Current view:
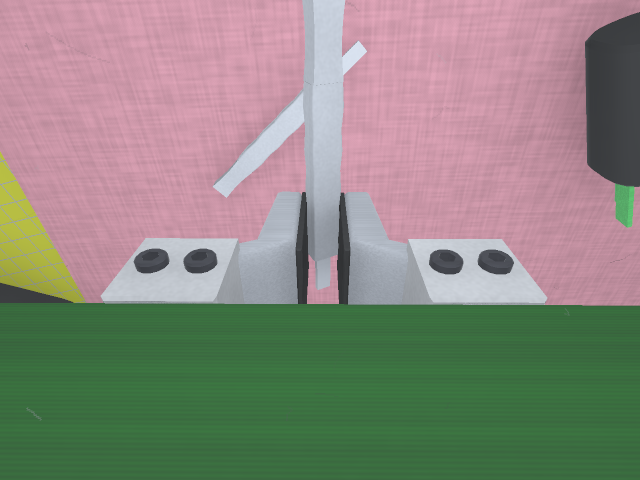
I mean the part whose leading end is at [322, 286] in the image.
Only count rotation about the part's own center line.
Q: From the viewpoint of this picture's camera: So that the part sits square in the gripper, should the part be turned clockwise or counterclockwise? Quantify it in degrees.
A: clockwise, 27°
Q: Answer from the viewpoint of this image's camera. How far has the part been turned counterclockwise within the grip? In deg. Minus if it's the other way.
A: 27
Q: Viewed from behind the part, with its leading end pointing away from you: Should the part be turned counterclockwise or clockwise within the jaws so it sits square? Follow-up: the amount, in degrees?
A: clockwise, 27°
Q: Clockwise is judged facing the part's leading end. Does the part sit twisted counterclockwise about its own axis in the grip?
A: no
